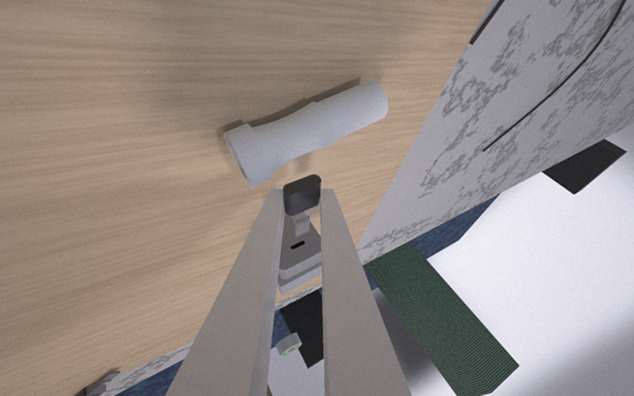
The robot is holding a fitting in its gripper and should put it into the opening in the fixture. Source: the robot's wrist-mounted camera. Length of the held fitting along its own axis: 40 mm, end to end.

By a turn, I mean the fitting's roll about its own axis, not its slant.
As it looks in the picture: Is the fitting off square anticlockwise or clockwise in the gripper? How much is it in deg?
Anticlockwise, 30°

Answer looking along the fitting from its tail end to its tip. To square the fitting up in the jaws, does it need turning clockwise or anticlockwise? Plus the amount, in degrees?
Clockwise, 30°

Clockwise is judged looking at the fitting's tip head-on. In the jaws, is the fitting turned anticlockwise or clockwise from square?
Clockwise

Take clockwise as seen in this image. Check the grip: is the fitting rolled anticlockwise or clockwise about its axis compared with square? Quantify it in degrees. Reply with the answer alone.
Anticlockwise, 30°
